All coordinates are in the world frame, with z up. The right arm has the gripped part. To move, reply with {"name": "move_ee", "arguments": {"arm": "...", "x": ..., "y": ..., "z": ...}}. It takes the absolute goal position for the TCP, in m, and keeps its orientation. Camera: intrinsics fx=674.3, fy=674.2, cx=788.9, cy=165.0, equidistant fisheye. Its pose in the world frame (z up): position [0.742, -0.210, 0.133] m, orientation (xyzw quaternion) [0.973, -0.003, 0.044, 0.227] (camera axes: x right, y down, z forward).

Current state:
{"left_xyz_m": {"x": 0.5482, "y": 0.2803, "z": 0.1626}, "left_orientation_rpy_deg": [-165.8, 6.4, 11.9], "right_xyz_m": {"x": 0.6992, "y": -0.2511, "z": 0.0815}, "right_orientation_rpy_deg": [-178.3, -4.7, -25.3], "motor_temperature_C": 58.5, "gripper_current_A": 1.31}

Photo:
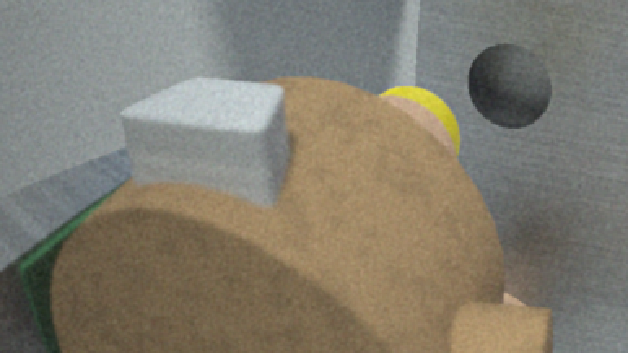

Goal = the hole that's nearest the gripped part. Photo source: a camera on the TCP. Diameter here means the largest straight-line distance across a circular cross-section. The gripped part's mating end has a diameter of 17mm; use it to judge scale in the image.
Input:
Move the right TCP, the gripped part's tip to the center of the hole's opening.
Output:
{"name": "move_ee", "arguments": {"arm": "right", "x": 0.7079, "y": -0.2531, "z": 0.0551}}

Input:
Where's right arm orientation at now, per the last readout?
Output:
[-178.3, -4.7, -25.3]
